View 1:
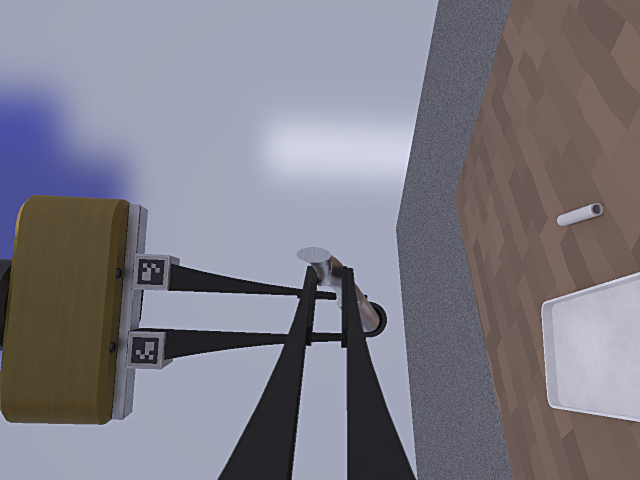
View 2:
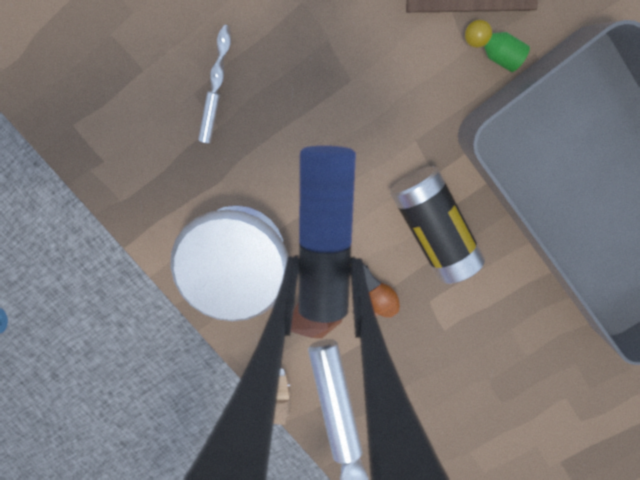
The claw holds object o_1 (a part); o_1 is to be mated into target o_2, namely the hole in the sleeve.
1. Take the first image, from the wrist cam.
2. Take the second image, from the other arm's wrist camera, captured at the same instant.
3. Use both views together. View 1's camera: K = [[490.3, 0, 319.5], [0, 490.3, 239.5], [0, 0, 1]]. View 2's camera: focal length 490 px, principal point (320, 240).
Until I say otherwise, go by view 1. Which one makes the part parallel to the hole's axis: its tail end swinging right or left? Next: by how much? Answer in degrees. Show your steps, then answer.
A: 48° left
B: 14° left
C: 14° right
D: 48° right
Leading end at (368, 321)
50 mm back along its center line: (344, 292)
If it were straight, that would be at (379, 329)
The difference has a component of 34.0 px left
At about 2.81 px/mm, that's 34.0 / 2.81 = 12.1 mm
Its tail end leans asin(12.1 / 50) = 14° that way, so its leading end points right
So: C

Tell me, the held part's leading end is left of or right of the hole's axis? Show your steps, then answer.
Leading end at (368, 321), hole at (369, 319)
Gap along the axis ≈ 11.3 mm
Pushed straight in, it lands at (366, 319)
Its miss has a component of 3.2 px left
Scale that way ≈ 2.1 px/mm
Offset = 3.2 / 2.1 = 1.5 mm
So: left

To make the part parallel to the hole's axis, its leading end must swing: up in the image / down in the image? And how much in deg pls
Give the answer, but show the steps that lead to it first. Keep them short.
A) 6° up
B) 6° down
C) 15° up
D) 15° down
Leading end at (368, 321)
50 mm back along its center line: (344, 292)
If it were straight, that would be at (379, 329)
The difference has a component of 36.5 px up in the image
At about 2.83 px/mm, that's 36.5 / 2.83 = 12.9 mm
Its tail end leans asin(12.9 / 50) = 15° that way, so its leading end points down in the image
So: C
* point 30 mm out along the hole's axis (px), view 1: (375, 323)
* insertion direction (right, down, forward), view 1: [0.02, 0.11, 0.99]
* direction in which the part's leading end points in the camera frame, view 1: [0.26, 0.36, 0.90]
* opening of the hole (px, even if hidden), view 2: (323, 311)
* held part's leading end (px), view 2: (322, 343)
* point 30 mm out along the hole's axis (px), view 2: (321, 386)
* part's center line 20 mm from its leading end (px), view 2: (335, 399)
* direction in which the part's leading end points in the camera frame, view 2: [-0.22, -0.97, -0.07]
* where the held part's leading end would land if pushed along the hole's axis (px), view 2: (323, 313)

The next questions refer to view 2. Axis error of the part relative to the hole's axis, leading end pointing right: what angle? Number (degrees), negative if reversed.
-14
